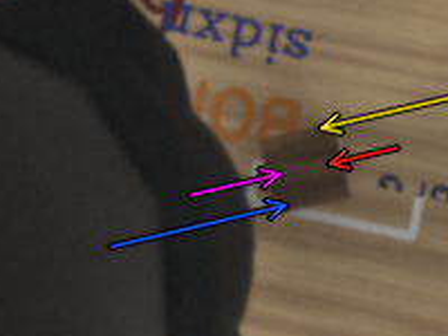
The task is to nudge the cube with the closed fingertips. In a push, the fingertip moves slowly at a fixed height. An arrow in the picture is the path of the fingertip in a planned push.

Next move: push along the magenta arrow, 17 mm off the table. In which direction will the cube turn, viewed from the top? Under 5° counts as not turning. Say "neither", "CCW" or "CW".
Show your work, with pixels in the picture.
The push goes from (190, 195) to (279, 174).
In the picture, it goes mostly right.
The center of mass is at (304, 169).
The push's line passes through the center of mass.
Pushing right, through the center of mass, slides it with almost no turn.
Answer: neither
